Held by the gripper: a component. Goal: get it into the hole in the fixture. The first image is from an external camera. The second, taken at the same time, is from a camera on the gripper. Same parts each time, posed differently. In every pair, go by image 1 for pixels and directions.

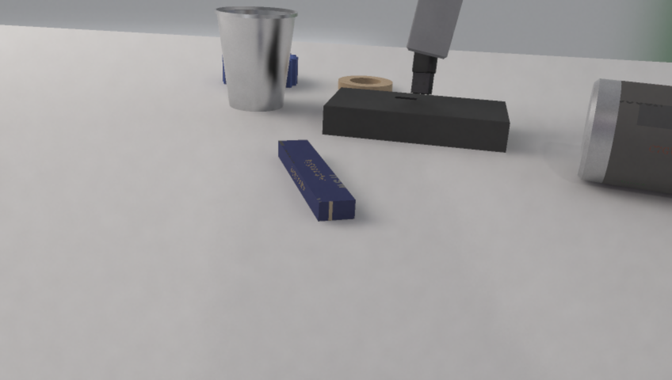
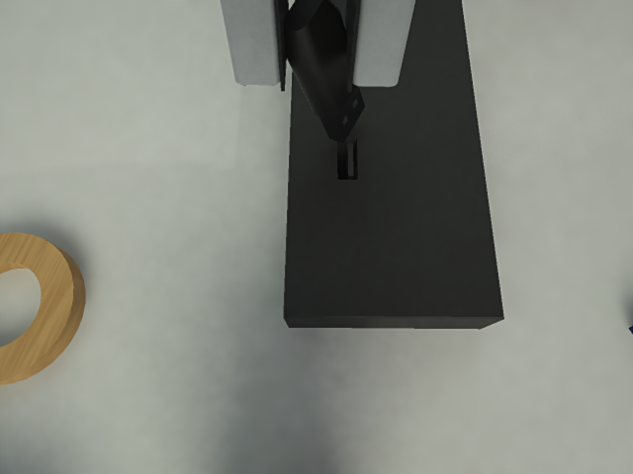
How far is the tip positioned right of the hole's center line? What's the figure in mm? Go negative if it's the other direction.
+9

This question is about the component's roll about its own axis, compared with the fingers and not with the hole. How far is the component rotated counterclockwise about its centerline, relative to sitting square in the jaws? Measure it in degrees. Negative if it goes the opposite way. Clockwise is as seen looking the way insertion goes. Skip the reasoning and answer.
-30

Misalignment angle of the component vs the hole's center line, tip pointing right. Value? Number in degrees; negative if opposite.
-2

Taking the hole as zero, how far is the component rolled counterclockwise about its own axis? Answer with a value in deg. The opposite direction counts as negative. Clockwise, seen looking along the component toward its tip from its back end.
-30

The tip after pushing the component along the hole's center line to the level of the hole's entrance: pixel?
(420, 99)

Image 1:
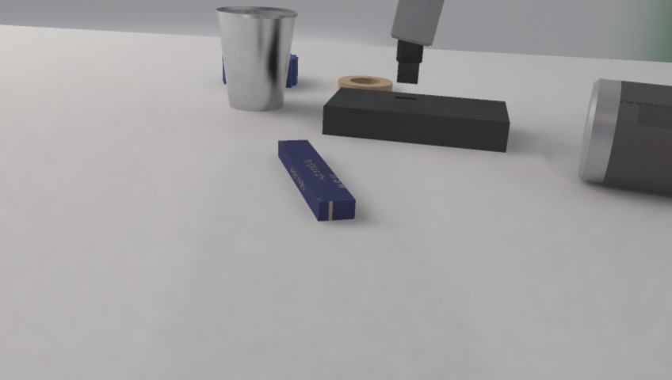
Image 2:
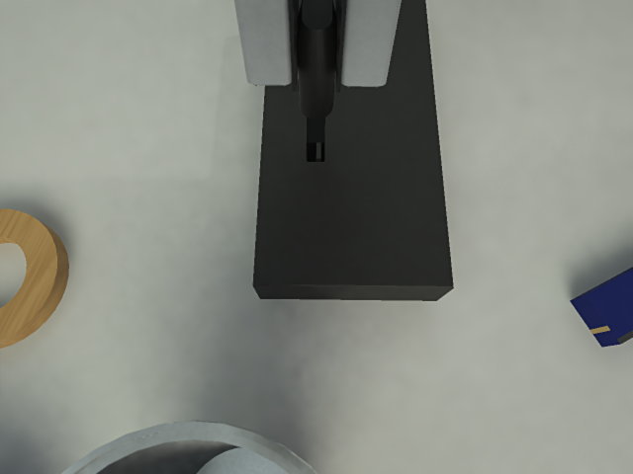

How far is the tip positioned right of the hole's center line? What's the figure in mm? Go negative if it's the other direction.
0

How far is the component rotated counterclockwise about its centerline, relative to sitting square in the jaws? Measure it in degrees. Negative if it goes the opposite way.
0

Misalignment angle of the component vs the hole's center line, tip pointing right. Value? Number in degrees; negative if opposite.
0

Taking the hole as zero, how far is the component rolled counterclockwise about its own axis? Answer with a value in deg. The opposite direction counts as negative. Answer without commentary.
0

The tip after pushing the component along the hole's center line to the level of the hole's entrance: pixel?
(405, 98)

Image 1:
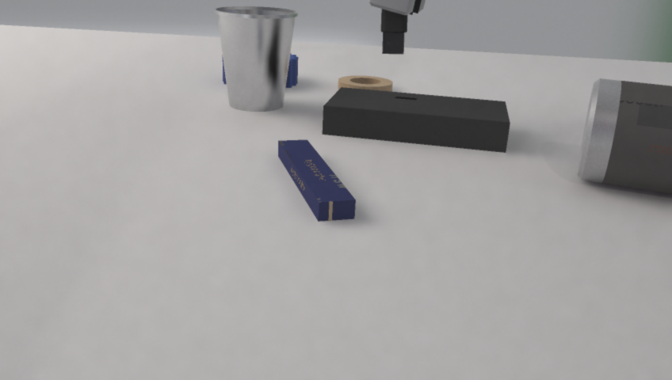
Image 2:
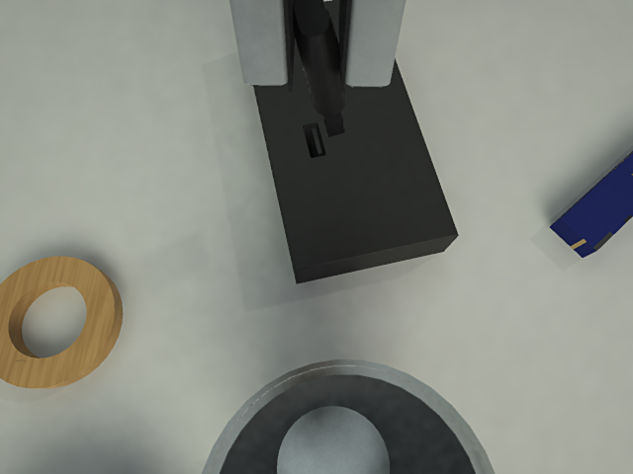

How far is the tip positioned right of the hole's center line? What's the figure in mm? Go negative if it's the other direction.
-9

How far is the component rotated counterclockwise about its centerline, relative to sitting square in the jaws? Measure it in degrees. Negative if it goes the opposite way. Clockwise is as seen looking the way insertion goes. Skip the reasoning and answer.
+14

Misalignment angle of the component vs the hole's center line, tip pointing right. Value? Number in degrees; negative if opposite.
+2

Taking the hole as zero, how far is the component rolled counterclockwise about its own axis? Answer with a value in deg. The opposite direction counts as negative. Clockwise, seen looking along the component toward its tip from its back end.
0

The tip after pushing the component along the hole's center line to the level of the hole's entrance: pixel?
(389, 97)

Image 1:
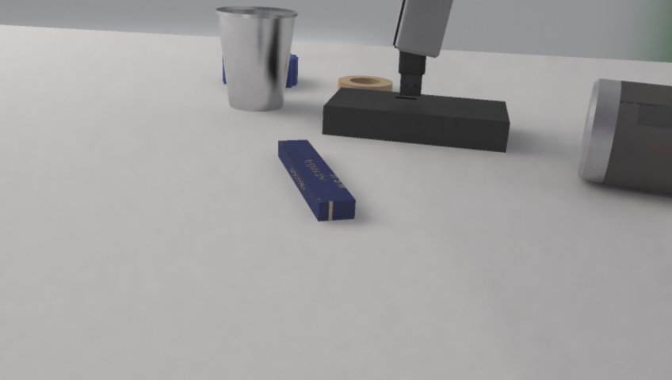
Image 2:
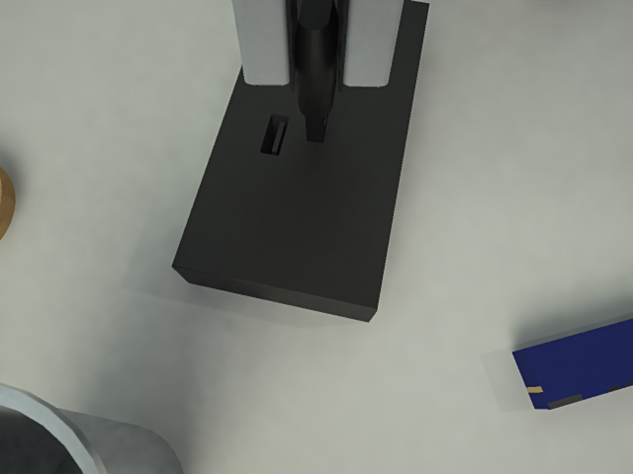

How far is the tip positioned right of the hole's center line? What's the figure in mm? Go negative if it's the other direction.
+2

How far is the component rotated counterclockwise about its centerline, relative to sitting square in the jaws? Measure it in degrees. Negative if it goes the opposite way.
-8

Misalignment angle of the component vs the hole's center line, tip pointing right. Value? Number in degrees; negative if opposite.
+1

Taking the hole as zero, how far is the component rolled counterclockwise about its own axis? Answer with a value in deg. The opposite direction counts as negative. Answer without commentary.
+4

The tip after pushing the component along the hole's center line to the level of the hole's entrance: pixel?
(409, 102)

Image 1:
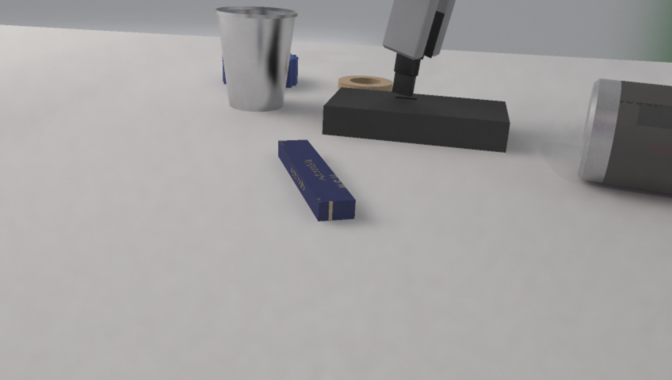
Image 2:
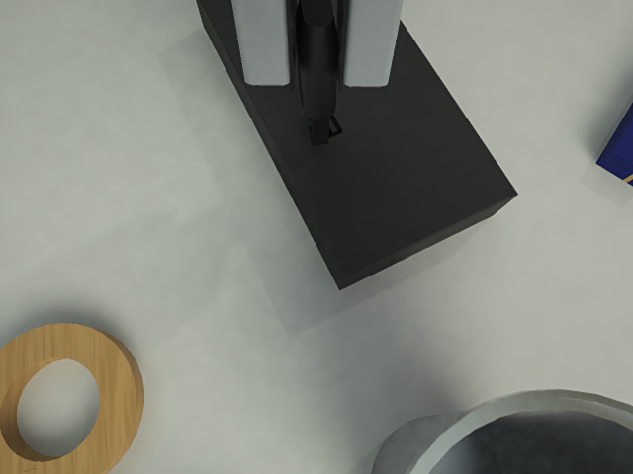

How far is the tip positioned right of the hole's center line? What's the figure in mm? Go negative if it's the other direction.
-2

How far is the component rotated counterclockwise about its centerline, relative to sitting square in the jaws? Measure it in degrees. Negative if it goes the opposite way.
+8

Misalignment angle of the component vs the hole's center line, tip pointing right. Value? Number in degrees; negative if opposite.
-5

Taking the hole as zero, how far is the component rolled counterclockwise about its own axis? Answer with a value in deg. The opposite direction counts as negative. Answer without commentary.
-19

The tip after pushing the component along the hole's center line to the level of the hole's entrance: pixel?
(402, 96)

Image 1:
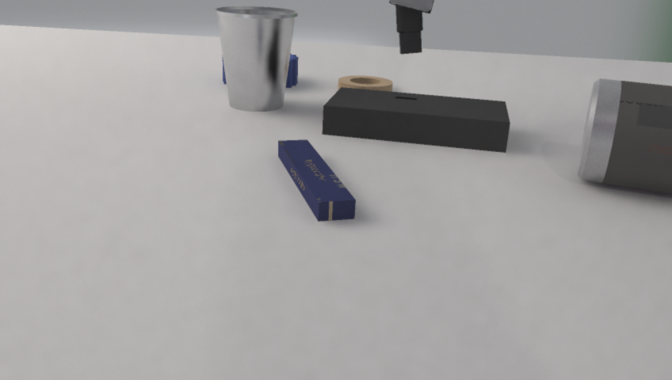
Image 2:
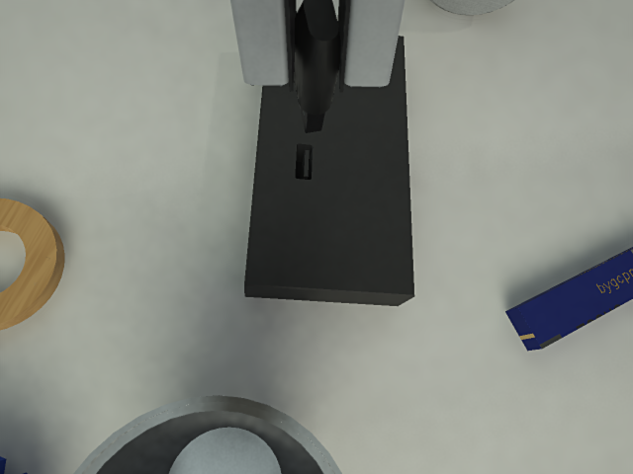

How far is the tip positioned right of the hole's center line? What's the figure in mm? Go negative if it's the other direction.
+1

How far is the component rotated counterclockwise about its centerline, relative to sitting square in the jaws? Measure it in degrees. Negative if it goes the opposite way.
+12

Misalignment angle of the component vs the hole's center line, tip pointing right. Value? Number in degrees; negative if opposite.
+8

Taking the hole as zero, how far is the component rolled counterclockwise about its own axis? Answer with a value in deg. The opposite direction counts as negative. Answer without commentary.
+15

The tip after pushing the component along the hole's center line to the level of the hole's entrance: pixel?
(407, 97)
